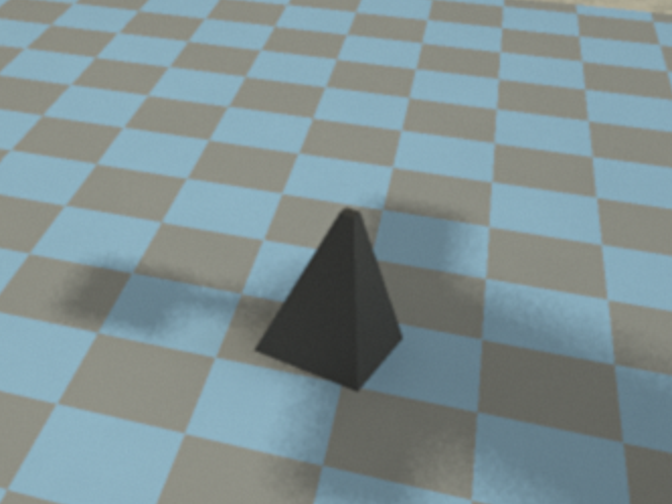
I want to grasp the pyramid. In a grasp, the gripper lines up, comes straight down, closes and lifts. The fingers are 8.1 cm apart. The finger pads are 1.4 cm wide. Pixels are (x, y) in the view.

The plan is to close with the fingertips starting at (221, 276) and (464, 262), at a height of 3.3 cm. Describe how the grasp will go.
It's held firmly, and lifts cleanly.
